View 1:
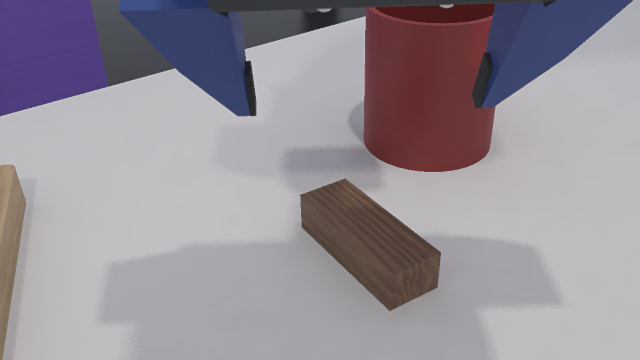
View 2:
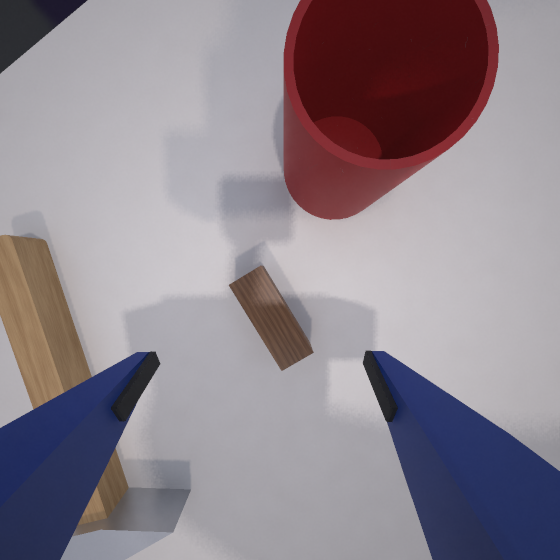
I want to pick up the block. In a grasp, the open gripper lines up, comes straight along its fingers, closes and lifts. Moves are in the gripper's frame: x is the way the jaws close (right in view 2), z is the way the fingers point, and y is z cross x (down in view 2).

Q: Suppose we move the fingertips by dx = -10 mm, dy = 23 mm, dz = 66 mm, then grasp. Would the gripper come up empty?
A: No

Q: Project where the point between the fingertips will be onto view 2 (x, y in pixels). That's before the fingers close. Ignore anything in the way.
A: (257, 307)
